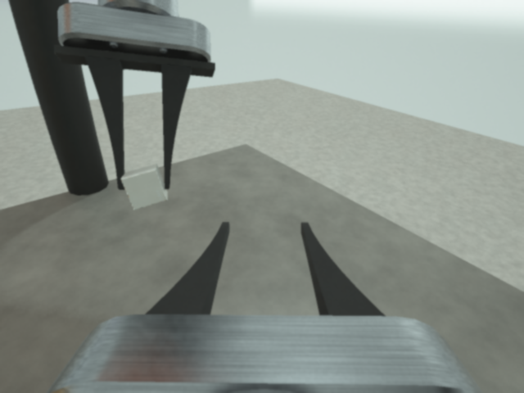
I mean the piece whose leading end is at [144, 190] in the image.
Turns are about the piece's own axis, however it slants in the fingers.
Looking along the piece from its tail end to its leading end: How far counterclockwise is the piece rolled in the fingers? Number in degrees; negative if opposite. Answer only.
-17
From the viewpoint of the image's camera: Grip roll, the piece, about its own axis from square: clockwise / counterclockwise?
counterclockwise
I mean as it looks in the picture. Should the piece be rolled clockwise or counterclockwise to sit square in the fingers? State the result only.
clockwise
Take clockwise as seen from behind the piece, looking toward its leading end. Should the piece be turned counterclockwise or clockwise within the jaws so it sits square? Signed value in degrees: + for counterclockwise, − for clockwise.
+17
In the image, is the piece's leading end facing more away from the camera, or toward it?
toward
